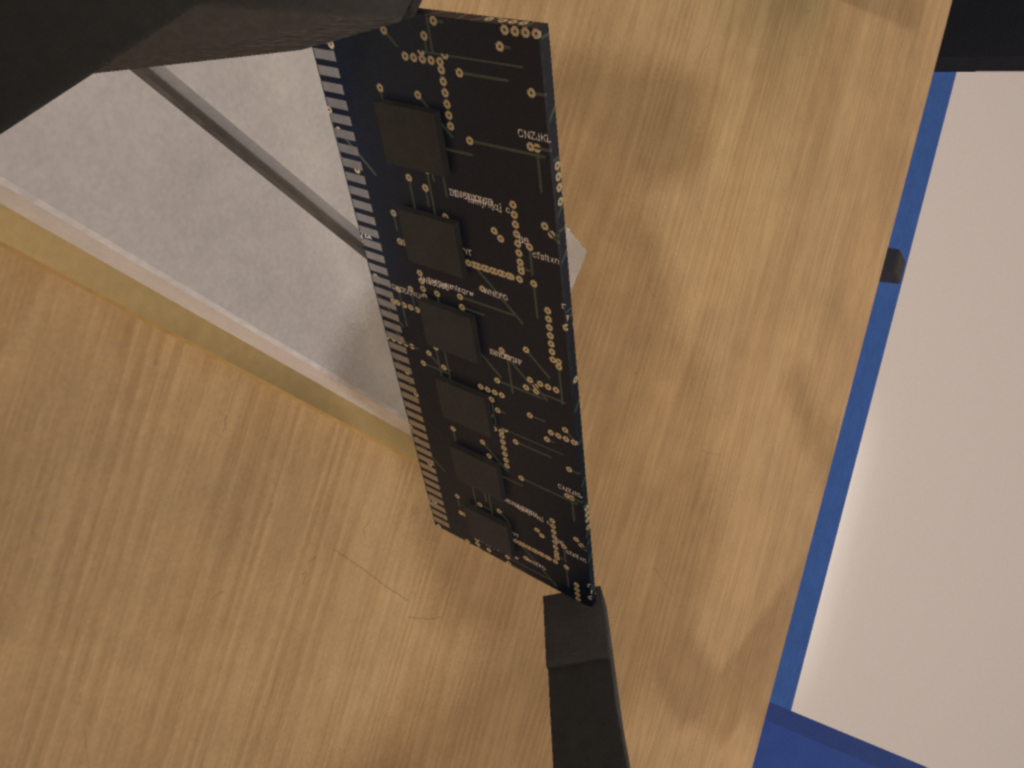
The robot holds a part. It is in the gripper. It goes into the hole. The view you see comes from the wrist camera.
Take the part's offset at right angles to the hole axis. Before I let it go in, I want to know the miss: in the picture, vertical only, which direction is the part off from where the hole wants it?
Down
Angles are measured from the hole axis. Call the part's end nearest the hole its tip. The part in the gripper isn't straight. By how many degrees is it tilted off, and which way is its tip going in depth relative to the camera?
2°, tip toward the camera
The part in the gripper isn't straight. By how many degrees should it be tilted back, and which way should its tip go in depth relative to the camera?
2°, tip away from the camera
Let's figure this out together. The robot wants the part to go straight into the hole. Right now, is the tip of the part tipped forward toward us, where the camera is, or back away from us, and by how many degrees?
Forward toward us, 2 degrees.
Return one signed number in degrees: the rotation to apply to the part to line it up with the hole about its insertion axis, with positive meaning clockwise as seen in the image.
-32
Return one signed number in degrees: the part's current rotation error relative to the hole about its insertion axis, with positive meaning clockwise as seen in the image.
32
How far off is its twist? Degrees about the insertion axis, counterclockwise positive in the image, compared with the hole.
-32
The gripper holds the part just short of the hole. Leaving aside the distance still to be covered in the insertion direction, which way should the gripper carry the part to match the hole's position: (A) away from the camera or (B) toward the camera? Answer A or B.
B
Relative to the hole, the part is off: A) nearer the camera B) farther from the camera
B
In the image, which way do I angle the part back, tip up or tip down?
Tip down
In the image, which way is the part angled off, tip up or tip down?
Tip up
